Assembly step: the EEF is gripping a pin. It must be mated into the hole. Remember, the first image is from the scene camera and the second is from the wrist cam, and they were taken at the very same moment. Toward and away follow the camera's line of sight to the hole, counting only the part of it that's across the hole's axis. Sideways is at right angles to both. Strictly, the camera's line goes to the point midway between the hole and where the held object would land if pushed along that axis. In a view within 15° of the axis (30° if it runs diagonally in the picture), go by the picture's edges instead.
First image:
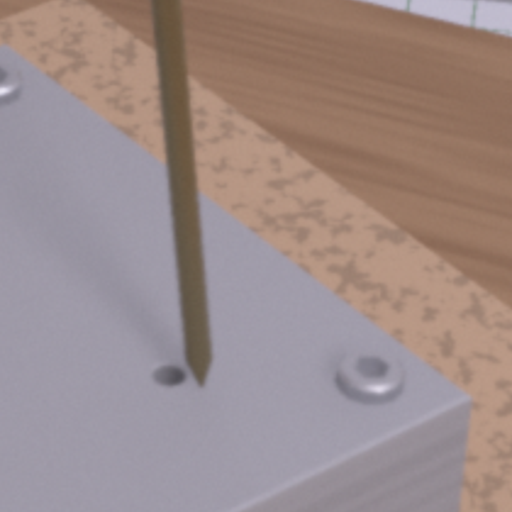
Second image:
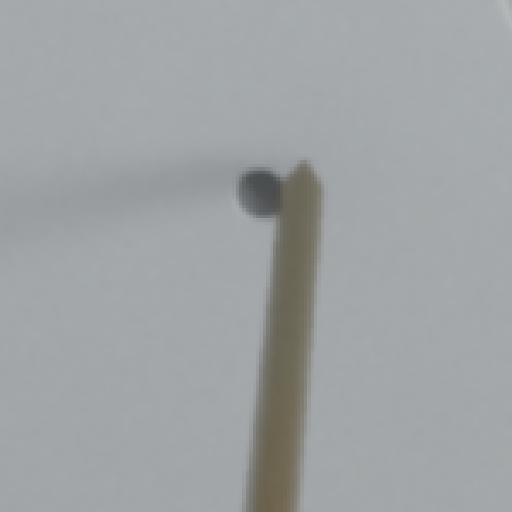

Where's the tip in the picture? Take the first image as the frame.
[201, 386]

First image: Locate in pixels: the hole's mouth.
[168, 373]

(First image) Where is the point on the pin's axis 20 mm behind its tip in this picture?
[184, 196]

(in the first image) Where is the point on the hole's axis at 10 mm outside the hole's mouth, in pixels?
[174, 268]

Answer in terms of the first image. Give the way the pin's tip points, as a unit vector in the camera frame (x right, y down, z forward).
[0.12, 0.75, 0.66]

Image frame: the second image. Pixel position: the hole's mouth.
[260, 196]

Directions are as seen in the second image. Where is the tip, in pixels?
[304, 162]

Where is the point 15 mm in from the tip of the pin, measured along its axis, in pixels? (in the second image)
[290, 314]

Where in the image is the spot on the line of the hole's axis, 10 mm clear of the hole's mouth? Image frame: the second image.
[224, 265]

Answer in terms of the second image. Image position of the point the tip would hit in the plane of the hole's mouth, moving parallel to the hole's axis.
[305, 161]

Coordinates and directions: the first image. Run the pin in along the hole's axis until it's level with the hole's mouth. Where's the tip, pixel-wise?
[201, 388]

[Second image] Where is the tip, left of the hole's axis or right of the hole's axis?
Right

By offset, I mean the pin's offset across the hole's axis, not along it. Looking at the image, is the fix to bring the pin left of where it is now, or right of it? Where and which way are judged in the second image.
The fix is to bring it left.

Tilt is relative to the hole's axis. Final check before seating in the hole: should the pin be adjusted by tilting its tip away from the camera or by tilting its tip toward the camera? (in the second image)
It should be adjusted by tilting its tip 5° away from the camera.

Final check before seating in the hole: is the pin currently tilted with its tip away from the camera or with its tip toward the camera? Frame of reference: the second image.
It is tilted with its tip 5° toward the camera.

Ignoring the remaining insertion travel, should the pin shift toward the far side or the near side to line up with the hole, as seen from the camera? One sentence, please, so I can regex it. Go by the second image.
It should shift toward the far side.

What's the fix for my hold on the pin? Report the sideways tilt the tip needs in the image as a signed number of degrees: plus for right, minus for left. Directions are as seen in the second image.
9°

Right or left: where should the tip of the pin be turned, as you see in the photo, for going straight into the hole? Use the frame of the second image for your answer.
right

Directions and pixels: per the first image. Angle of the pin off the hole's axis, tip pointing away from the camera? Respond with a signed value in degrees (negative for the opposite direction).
8

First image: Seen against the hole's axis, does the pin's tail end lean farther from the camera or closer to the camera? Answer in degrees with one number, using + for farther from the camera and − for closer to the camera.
-8

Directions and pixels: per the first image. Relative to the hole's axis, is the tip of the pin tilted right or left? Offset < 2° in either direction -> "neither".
Right

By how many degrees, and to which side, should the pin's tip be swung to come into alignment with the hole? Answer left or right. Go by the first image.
6 degrees, left
